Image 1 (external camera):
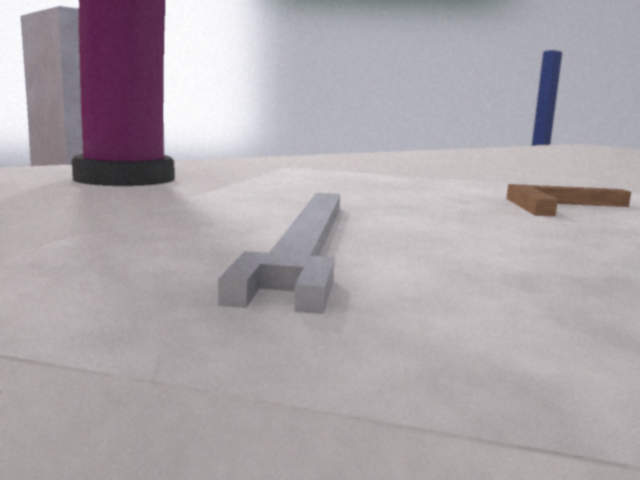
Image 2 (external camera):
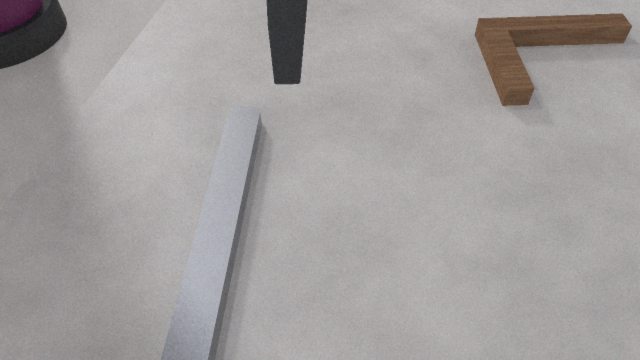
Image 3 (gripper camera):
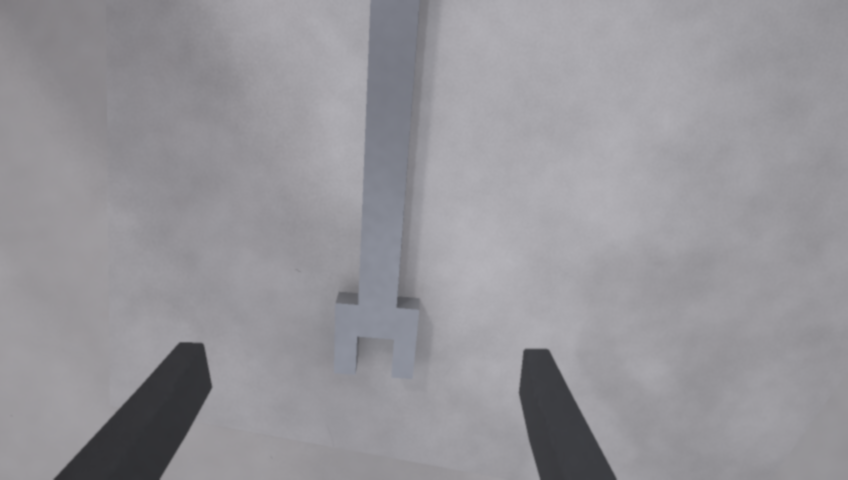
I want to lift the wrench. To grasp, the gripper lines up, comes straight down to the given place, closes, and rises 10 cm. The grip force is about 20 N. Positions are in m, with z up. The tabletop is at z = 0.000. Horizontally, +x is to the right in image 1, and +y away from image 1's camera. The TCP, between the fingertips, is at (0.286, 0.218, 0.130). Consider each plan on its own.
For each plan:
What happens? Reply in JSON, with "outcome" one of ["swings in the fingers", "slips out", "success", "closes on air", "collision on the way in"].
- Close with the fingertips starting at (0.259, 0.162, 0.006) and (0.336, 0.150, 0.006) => {"outcome": "collision on the way in"}
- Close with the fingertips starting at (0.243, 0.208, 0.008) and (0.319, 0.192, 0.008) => {"outcome": "success"}
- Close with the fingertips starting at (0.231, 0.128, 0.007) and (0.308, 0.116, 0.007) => {"outcome": "swings in the fingers"}
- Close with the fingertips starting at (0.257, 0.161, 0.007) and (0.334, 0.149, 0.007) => {"outcome": "collision on the way in"}
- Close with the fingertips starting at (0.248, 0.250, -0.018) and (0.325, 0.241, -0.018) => {"outcome": "collision on the way in"}
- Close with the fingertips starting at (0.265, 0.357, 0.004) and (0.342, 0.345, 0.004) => {"outcome": "closes on air"}
